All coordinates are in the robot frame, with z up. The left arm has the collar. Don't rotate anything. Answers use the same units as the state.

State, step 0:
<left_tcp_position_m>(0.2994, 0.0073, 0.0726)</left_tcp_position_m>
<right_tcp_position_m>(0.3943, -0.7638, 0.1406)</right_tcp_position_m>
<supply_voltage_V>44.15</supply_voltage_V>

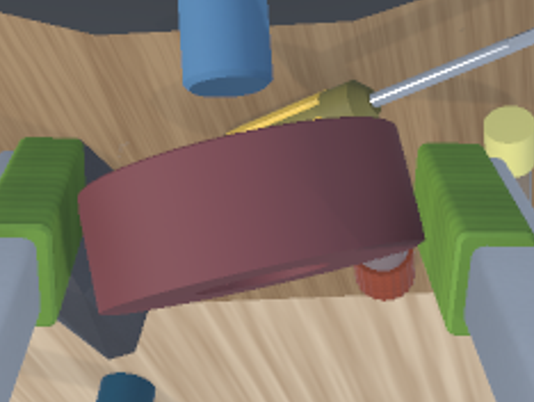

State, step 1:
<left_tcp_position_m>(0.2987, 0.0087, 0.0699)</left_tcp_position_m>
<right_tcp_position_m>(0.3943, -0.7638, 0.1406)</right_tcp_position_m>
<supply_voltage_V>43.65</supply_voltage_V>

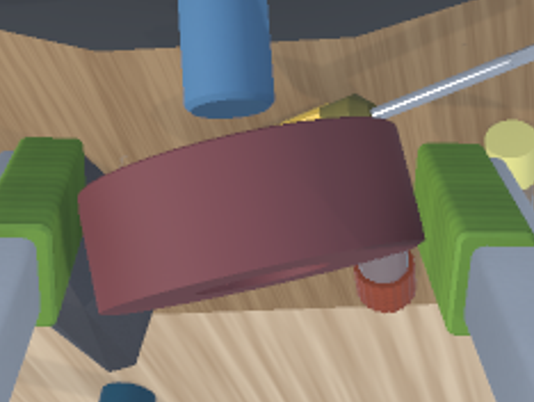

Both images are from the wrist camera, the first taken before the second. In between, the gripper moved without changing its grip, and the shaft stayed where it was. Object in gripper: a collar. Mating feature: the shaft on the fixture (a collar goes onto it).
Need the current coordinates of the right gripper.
(0.3943, -0.7638, 0.1406)
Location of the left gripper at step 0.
(0.2994, 0.0073, 0.0726)
